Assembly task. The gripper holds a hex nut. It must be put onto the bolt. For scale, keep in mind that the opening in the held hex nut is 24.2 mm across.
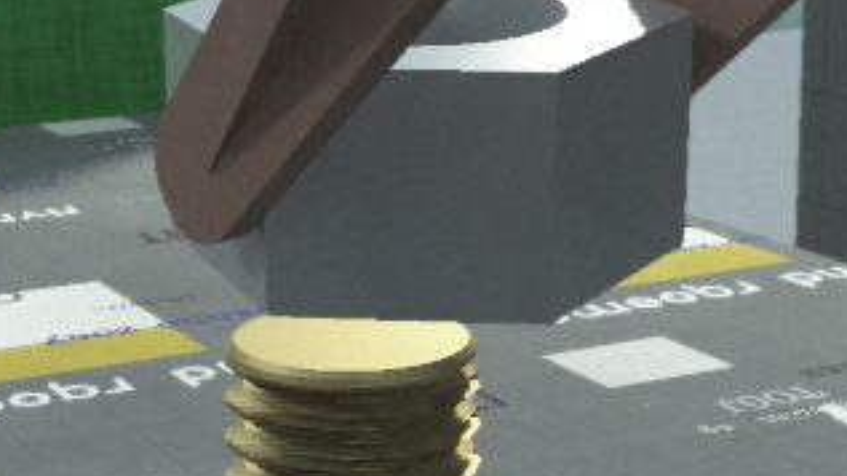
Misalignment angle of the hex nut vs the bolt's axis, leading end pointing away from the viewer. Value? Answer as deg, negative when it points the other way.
6

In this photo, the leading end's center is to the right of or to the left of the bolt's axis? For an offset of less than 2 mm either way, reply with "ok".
Right

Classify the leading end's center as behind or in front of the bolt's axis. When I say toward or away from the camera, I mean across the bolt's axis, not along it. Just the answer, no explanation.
In front

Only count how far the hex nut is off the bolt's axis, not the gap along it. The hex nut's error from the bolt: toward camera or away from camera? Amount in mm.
Toward camera, 8 mm.
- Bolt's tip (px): (350, 335)
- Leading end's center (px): (422, 239)
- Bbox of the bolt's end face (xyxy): [233, 304, 468, 370]
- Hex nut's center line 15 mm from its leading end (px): (423, 72)
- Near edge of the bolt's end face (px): (348, 371)
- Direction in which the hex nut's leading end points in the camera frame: [0.03, 0.95, 0.30]
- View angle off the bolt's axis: 74 degrees
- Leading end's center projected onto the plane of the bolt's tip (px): (423, 362)
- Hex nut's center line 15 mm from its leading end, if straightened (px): (422, 69)
